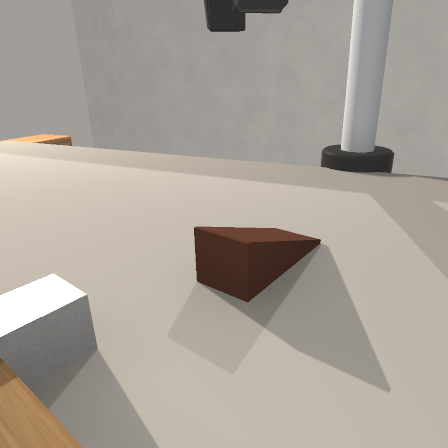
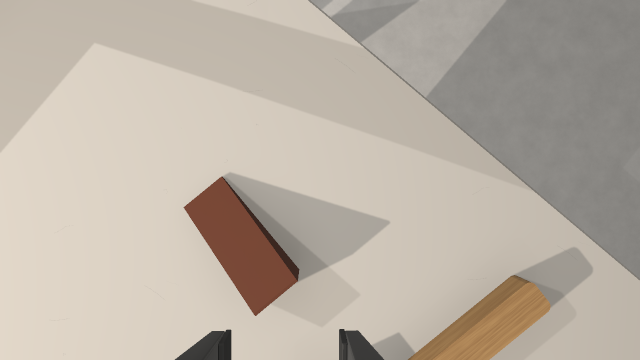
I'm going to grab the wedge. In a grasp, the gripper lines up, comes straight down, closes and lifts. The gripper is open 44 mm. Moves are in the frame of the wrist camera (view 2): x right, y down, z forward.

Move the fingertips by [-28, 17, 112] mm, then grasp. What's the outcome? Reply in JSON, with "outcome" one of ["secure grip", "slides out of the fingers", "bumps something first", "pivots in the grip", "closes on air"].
{"outcome": "slides out of the fingers"}
